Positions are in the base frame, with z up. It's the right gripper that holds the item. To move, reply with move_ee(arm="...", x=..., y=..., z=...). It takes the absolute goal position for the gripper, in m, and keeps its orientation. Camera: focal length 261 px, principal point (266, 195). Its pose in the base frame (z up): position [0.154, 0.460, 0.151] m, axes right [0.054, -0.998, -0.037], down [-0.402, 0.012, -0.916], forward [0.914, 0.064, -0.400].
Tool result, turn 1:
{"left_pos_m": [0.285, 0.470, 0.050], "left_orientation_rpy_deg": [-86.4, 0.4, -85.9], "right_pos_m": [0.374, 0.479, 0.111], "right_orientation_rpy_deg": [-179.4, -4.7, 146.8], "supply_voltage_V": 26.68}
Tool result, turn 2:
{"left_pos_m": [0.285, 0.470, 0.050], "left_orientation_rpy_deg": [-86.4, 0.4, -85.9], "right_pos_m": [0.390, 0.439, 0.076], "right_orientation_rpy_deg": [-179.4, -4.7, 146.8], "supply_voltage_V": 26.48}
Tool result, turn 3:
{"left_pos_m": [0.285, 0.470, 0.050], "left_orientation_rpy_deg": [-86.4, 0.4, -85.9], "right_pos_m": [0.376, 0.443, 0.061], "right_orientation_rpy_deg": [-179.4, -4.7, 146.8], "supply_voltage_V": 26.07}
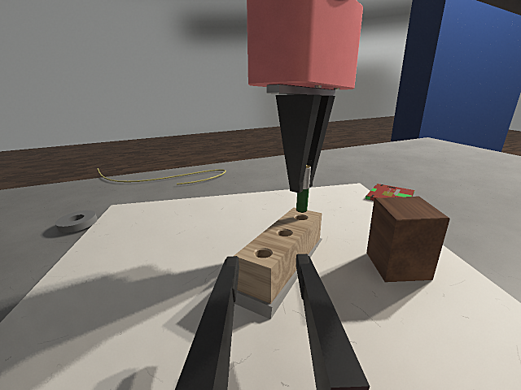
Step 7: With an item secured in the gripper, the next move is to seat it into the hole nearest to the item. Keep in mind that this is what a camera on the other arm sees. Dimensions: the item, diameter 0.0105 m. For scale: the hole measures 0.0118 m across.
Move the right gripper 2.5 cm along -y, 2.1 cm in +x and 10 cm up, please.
move_ee(arm="right", x=0.397, y=0.418, z=0.161)

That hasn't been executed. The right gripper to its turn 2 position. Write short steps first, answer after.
Now at [0.376, 0.443, 0.061]
Move by [0.014, -0.004, 0.015]
x: 0.376 + 0.014 = 0.390
y: 0.443 - 0.004 = 0.439
z: 0.061 + 0.015 = 0.076
=> move_ee(arm="right", x=0.390, y=0.439, z=0.076)
